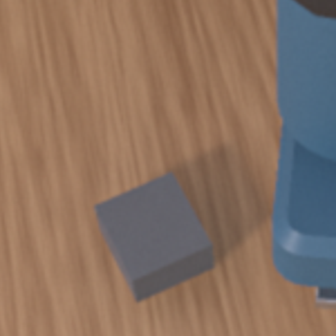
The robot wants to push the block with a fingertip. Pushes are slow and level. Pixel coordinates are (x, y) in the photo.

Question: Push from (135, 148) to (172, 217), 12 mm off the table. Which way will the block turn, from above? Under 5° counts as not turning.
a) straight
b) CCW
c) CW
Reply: c
